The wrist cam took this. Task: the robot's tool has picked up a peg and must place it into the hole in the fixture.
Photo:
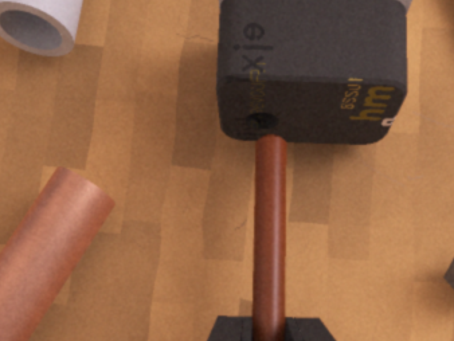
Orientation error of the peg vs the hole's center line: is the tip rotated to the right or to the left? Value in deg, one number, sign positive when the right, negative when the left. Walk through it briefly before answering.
Tip at (271, 139)
50 mm back along its center line: (268, 309)
If it were straight, that would be at (266, 310)
The difference has a component of 2.2 px to the right
At about 3.68 px/mm, that's 2.2 / 3.68 = 0.6 mm
Its back end leans asin(0.6 / 50) = 1° that way, so its tip points to the left
Answer: -1
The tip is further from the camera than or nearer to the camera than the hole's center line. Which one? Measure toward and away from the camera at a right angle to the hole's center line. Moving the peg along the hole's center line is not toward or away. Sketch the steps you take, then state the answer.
Tip at (271, 139), hole at (262, 121)
Gap along the axis ≈ 7.3 mm
Pushed straight in, it lands at (271, 116)
Its miss has a component of 5.2 px nearer to the camera
Scale that way ≈ 1.7 px/mm
Offset = 5.2 / 1.7 = 3.1 mm
Answer: Nearer
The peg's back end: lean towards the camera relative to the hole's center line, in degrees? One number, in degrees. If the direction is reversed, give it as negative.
3
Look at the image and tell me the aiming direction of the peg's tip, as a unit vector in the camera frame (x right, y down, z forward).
[0.02, -0.98, 0.21]
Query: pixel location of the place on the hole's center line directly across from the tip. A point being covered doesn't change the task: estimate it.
(261, 144)
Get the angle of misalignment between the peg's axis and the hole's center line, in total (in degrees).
3 degrees
